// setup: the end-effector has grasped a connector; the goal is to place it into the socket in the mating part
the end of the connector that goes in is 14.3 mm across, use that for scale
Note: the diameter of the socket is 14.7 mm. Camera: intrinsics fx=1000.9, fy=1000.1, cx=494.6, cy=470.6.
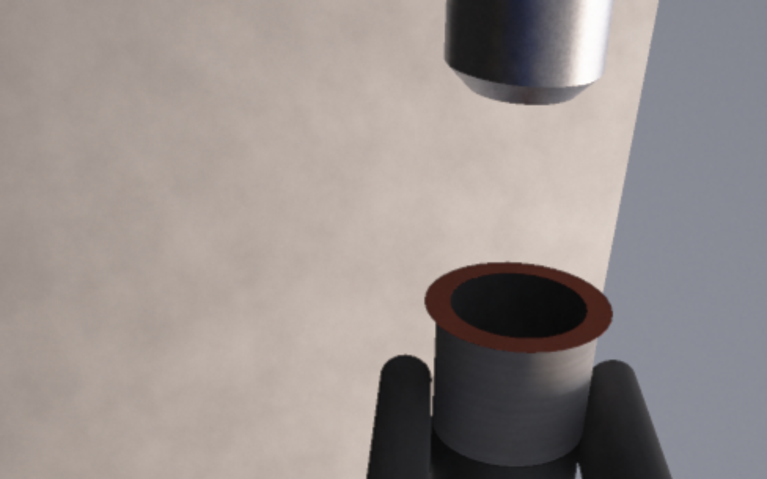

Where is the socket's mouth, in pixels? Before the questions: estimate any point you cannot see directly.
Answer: [518, 304]

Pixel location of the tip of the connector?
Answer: [522, 87]

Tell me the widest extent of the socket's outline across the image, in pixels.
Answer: 138 px

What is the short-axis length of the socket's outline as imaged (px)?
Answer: 65 px

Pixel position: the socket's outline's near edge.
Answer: [516, 338]

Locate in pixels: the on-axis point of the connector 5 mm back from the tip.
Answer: [527, 28]

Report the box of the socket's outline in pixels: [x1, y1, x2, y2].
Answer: [450, 273, 587, 339]

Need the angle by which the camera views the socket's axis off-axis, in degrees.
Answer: 62 deg

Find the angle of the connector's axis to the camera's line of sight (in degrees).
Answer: 74 deg

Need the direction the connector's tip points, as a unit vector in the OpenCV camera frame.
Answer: [-0.07, 0.79, 0.61]

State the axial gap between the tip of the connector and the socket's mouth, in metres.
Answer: 0.023 m

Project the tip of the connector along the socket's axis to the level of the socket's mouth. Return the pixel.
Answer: [502, 316]

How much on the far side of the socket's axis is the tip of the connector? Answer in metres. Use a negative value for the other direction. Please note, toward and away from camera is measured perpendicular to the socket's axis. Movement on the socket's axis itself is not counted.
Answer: -0.003

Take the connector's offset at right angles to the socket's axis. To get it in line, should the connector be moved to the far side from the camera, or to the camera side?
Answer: To the far side from the camera, 3 mm.

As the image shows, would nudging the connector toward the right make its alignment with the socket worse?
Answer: No

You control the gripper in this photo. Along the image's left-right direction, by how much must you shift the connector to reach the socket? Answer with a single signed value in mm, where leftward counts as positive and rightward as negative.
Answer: -2 mm
